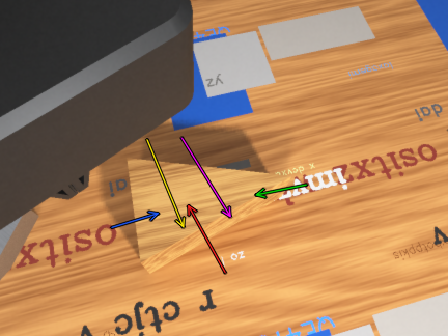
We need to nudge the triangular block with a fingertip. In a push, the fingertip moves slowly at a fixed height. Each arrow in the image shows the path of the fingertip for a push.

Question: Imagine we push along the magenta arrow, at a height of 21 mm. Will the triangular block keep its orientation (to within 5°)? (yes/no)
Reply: no
